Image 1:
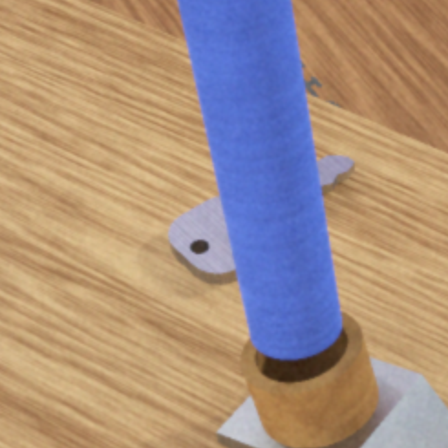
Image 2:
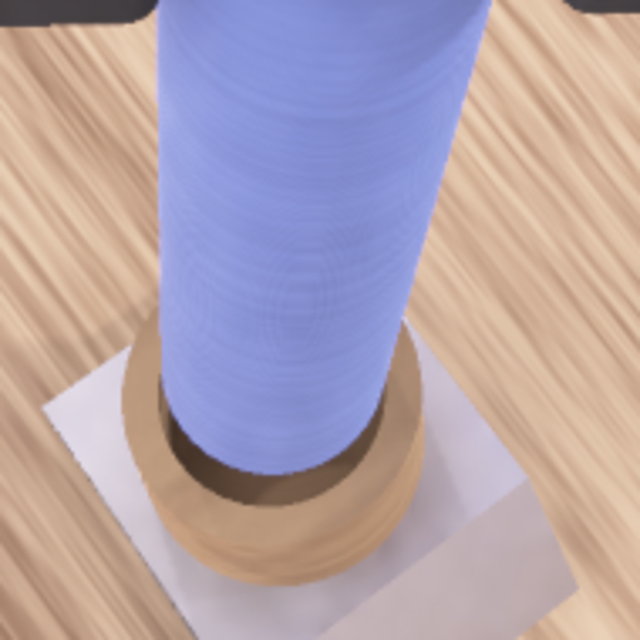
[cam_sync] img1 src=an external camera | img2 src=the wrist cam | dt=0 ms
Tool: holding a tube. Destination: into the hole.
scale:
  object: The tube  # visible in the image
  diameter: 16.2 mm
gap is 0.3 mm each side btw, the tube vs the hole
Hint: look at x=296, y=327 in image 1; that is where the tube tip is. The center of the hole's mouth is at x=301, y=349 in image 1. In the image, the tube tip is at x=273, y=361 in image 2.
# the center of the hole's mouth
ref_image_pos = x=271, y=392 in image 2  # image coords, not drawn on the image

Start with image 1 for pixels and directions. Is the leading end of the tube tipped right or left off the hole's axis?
Left
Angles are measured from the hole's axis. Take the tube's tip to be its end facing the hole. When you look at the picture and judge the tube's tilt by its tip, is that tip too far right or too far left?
The tip is too far left.
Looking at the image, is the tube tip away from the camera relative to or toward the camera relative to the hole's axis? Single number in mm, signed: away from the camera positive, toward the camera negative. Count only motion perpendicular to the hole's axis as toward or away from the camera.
+1.1
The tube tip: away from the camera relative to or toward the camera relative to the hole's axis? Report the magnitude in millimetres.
1.1 mm away
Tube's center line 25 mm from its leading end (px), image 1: x=274, y=213
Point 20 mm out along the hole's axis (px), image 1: x=272, y=262
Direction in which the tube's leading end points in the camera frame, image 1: [0.08, 0.78, 0.63]
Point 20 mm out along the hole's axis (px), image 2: x=252, y=307
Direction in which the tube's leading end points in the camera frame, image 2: [-0.08, 0.46, 0.88]
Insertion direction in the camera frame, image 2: [0.02, 0.48, 0.87]
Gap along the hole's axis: 4.0 mm
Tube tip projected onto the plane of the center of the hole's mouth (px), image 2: x=277, y=377
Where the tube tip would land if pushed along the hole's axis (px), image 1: x=301, y=344
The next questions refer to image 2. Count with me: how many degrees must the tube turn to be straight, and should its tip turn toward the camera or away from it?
2.9 degrees, toward the camera.
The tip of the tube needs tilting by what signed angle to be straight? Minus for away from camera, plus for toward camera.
+2.9°
